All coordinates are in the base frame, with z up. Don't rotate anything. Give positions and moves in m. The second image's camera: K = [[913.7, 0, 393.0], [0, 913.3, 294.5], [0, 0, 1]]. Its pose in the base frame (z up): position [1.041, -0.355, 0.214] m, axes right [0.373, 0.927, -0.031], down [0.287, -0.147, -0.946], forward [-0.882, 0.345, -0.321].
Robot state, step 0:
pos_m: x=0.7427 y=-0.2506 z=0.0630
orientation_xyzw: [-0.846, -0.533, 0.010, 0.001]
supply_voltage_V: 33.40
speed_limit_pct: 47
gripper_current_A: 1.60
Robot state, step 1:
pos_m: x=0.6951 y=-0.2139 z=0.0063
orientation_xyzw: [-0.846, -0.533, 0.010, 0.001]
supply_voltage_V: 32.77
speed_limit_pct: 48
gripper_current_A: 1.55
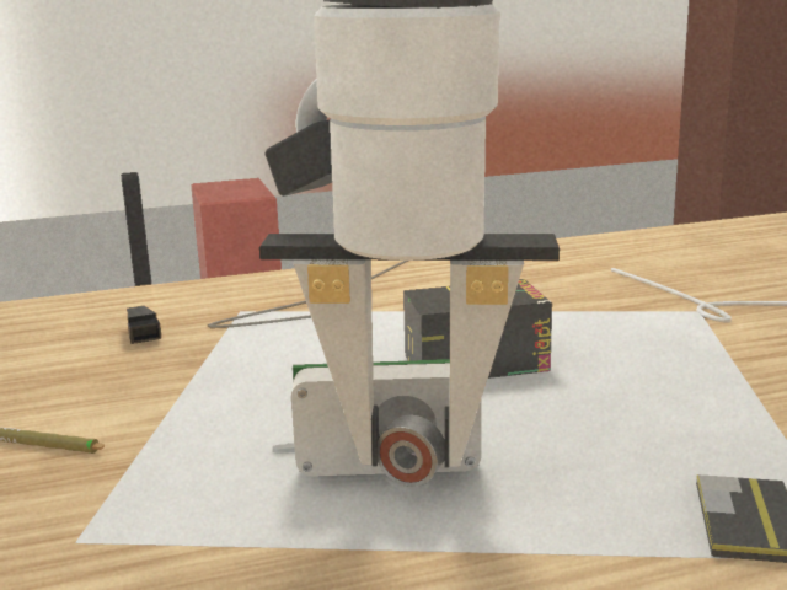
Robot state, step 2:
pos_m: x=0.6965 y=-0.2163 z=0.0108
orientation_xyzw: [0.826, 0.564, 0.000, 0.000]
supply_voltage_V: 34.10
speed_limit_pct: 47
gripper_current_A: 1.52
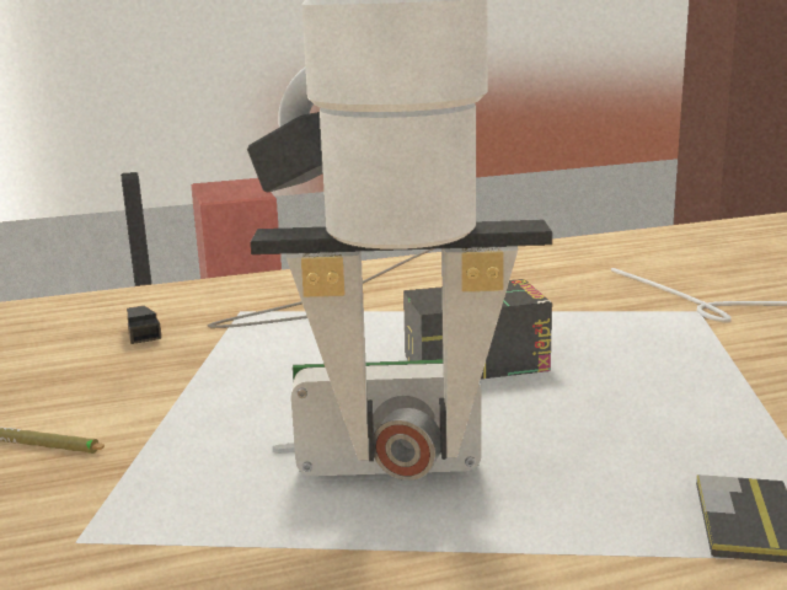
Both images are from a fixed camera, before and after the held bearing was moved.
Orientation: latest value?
[0.826, 0.564, 0.000, 0.000]
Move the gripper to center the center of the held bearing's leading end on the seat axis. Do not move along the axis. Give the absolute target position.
x=0.6954 y=-0.2192 z=0.0103
